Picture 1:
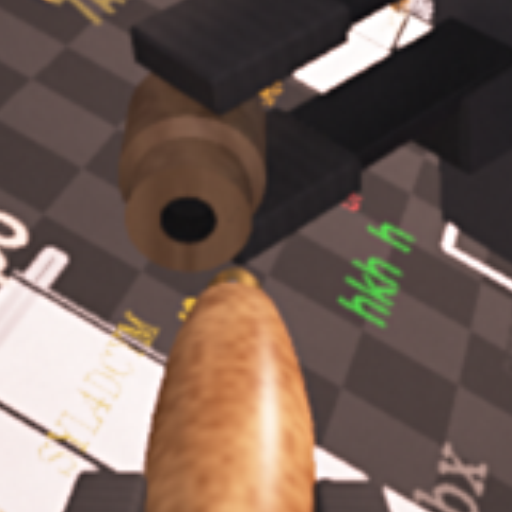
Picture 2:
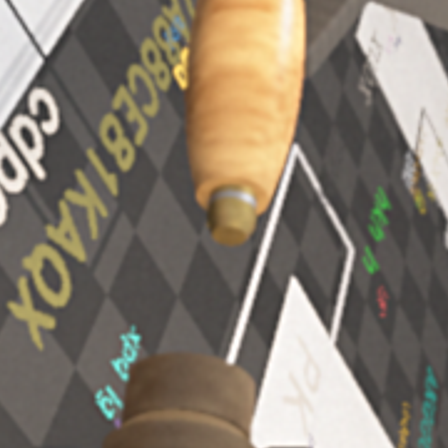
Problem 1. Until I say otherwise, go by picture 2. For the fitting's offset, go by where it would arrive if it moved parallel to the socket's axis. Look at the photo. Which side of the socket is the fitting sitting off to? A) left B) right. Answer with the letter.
B
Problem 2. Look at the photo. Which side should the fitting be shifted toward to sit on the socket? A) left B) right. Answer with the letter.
A
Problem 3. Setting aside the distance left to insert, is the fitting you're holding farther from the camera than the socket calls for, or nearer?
Nearer
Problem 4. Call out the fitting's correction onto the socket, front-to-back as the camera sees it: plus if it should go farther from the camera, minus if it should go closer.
+6 mm
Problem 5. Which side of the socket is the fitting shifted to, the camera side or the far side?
The camera side, 6 mm.
